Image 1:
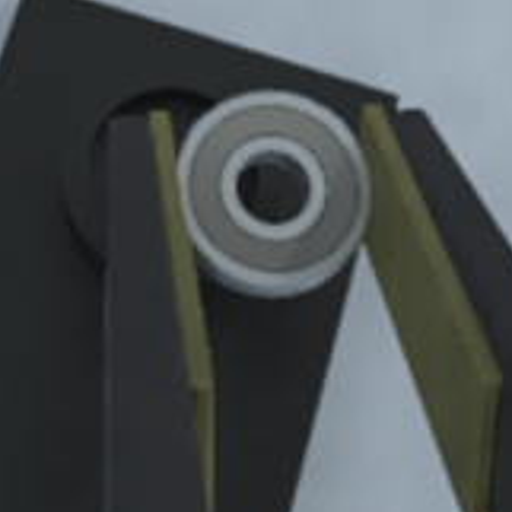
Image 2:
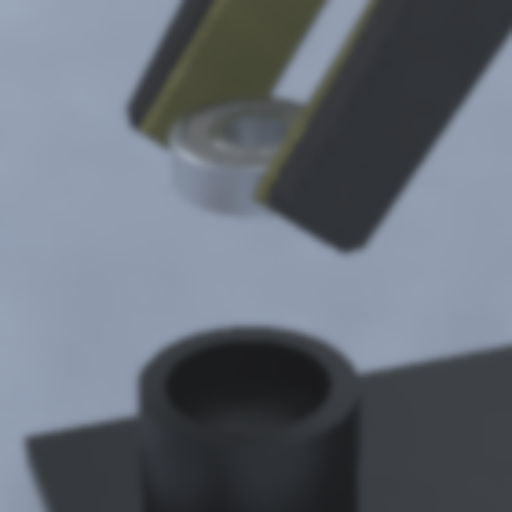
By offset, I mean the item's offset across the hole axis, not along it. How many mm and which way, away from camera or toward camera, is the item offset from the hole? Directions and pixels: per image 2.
10.7 mm away from the camera.
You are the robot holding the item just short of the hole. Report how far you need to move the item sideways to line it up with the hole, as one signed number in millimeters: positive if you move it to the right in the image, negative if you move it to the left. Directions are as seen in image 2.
-1.3 mm
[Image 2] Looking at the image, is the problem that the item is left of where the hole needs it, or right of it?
It's right of it.
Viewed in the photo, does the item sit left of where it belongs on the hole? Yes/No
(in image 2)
No
